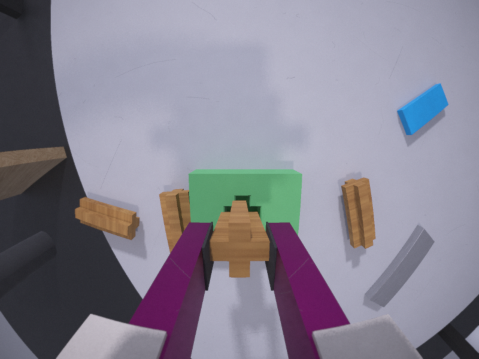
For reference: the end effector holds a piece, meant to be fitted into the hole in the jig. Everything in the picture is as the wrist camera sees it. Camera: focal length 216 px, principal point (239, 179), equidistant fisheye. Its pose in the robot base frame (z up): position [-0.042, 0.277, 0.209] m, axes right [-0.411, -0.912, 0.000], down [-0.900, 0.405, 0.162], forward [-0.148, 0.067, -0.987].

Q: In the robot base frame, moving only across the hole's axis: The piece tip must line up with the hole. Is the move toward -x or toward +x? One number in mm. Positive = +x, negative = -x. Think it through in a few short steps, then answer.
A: Move to the right ≈ 2.8 mm, along [-0.39, -0.92, 0.00]
Move away from the viewer ≈ 0.1 mm, along [-0.92, 0.39, 0.00]
x: 2.8 × -0.39 + 0.1 × -0.92 = -1.2 mm
Answer: -1.2
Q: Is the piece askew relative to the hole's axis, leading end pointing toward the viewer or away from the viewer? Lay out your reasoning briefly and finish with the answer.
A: If it were straight, the piece would be seen about 20° from end-on
It's seen about 13° from end-on
Its tail end leans 20 - 13 = 7° toward the viewer, so its leading end points away from the viewer
Answer: away
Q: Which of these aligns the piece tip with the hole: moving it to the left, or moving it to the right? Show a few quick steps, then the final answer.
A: Leading end at (239, 218), hole at (242, 213)
Gap along the axis ≈ 11.8 mm
Pushed straight in, it lands at (239, 213)
Its miss has a component of 3.3 px to the left
Scale that way ≈ 1.16 px/mm
Offset = 3.3 / 1.16 = 2.8 mm
Answer: right
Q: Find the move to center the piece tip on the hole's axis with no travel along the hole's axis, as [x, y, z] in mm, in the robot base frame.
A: [-1.2, -2.5, 0.0]
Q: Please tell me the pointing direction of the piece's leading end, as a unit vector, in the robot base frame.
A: [-0.10, 0.05, -0.99]
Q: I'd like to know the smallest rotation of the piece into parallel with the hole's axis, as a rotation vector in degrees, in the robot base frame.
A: [-3, -6, 0]
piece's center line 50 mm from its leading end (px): (239, 237)
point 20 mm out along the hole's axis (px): (242, 221)
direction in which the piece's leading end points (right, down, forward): [0.00, -0.05, 1.00]
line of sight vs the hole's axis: 18°
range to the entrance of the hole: 18.7 cm
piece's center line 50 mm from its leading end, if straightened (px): (239, 246)
